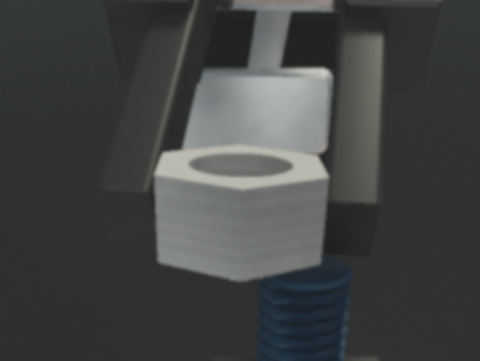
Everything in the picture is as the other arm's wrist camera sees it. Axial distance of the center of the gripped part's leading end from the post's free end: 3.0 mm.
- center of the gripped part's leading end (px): (238, 248)
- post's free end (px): (305, 267)
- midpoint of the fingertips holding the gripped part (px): (236, 224)
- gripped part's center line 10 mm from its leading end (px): (239, 200)
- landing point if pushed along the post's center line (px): (238, 261)
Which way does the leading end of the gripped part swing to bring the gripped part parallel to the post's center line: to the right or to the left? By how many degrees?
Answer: right, 0.9°
